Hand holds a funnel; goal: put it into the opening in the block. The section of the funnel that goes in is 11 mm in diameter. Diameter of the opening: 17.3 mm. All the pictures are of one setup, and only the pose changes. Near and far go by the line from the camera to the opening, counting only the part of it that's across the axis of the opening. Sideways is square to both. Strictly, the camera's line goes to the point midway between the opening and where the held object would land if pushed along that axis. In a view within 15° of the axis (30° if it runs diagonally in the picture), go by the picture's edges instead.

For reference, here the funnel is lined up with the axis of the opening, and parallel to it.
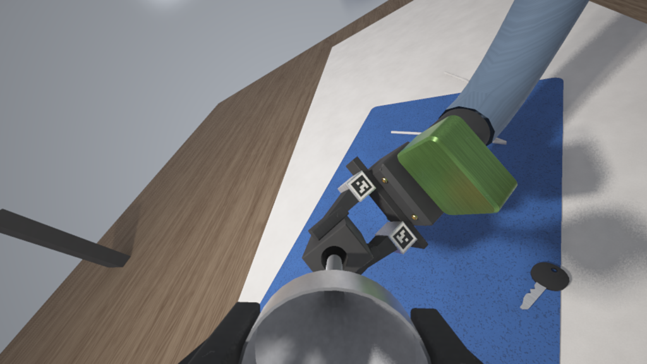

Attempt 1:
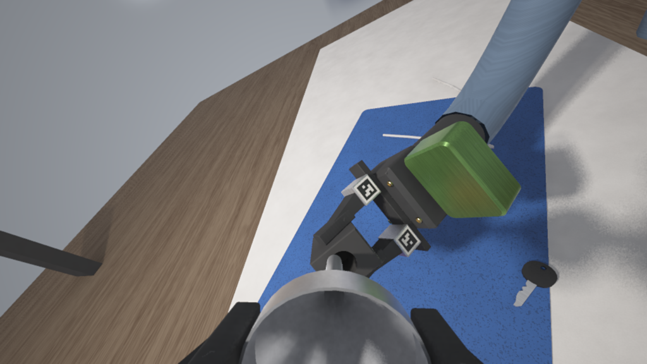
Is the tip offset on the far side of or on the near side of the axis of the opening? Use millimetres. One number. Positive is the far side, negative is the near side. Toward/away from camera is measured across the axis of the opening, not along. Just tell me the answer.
-3.7

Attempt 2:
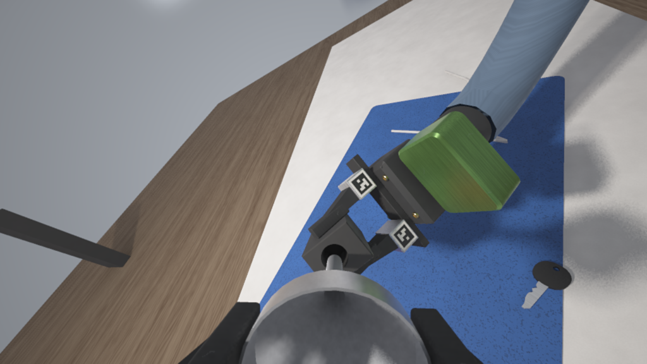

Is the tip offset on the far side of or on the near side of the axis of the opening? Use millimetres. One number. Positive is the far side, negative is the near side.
1.7

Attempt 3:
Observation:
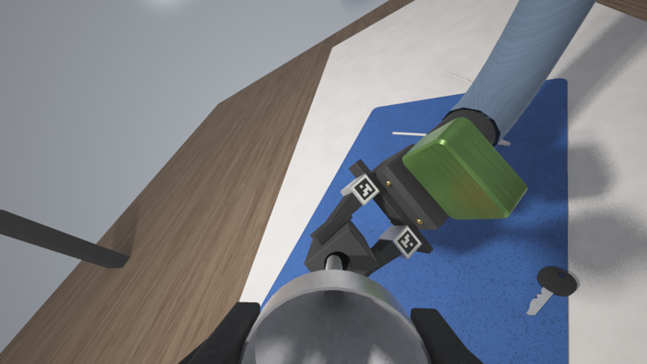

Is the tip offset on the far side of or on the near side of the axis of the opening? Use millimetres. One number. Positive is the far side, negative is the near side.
-1.9

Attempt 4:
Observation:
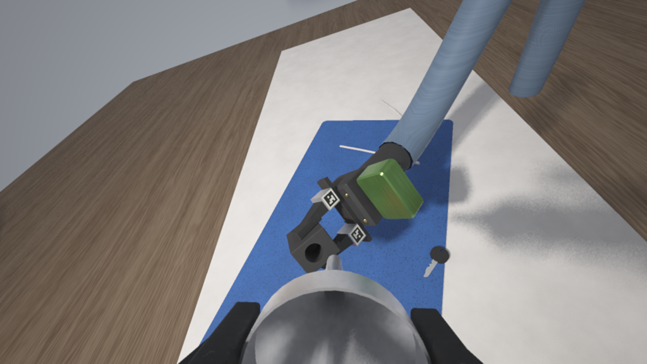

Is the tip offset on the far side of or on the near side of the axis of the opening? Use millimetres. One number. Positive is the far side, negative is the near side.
-13.0

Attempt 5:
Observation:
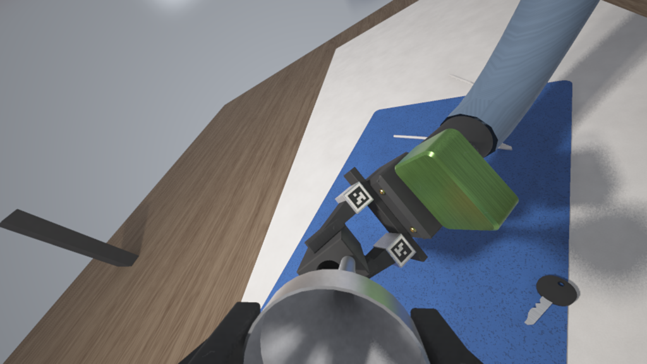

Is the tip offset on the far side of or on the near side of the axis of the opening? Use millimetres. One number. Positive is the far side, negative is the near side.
-7.9

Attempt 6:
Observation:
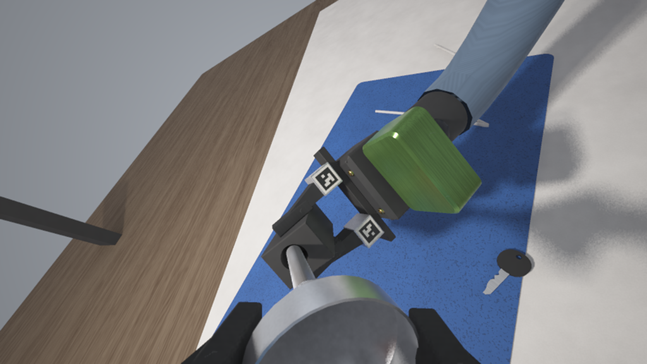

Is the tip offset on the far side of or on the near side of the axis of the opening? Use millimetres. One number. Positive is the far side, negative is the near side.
-4.0

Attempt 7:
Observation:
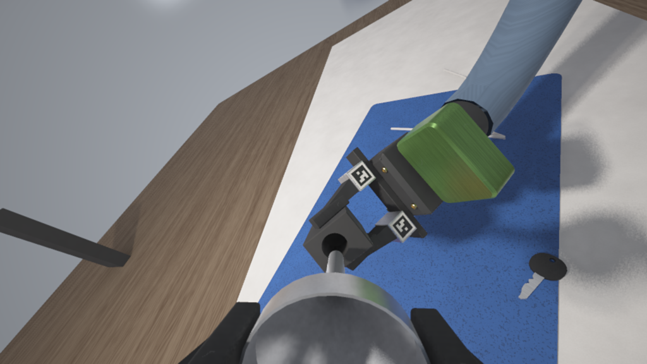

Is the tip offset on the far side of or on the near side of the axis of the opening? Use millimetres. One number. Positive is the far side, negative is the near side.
5.0
